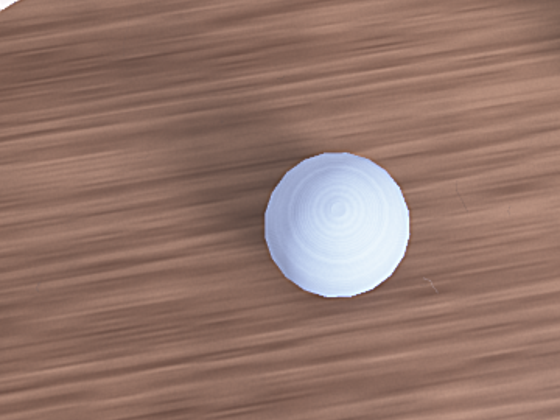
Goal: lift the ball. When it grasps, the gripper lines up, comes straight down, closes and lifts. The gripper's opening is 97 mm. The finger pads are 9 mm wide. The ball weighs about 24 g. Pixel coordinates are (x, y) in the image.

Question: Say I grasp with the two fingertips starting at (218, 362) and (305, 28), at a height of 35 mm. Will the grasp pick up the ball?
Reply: No.
